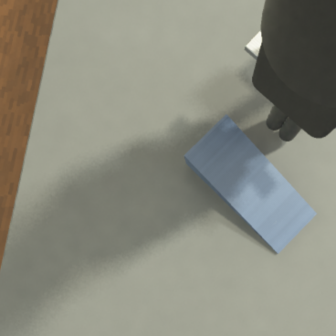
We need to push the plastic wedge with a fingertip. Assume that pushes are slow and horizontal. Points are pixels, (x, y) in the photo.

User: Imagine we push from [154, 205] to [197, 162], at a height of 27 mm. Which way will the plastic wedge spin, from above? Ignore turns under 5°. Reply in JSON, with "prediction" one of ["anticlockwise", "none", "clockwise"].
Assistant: {"prediction": "clockwise"}
